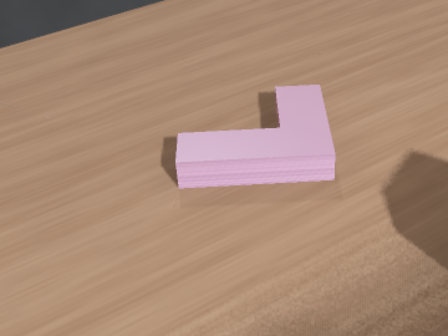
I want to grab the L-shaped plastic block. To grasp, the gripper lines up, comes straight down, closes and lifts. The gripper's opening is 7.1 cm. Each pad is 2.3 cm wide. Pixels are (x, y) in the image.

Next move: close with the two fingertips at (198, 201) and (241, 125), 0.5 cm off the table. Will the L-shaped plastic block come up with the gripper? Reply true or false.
true
